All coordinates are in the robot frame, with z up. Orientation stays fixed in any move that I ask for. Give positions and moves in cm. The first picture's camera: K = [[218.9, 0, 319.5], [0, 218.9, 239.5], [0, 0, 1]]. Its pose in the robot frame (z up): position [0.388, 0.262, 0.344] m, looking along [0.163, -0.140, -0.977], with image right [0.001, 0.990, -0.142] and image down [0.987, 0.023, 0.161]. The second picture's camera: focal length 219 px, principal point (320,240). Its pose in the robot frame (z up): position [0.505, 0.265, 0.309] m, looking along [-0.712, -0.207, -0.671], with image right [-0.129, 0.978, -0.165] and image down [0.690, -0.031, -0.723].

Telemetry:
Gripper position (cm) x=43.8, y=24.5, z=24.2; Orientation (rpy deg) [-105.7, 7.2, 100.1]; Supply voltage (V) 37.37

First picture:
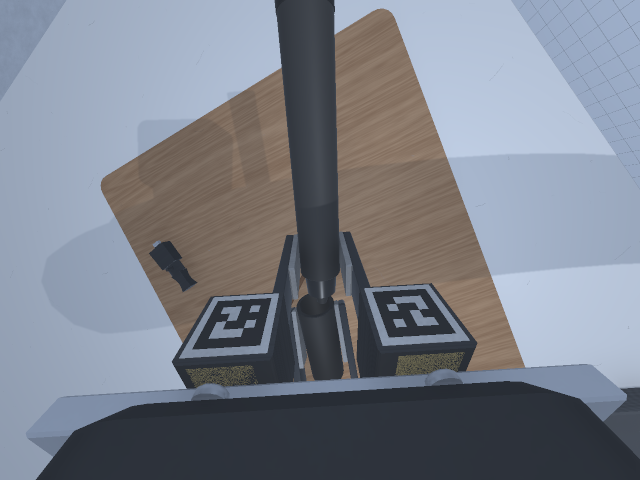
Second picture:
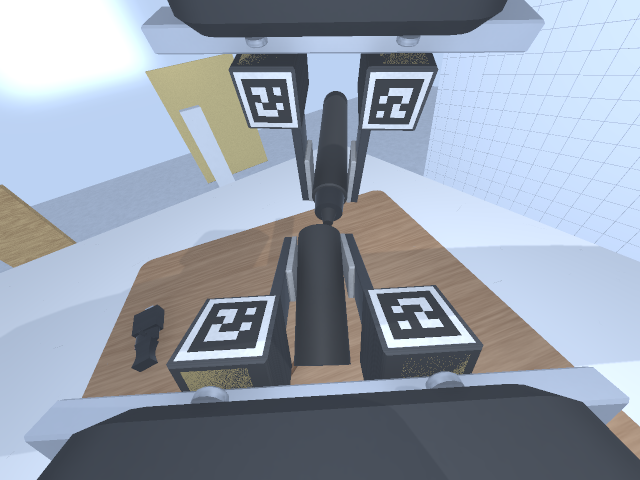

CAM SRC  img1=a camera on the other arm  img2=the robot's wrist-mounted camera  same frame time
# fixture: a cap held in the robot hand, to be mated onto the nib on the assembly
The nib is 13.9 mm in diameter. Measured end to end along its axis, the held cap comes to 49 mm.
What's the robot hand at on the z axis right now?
24.2 cm
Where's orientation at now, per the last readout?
[-105.7, 7.2, 100.1]
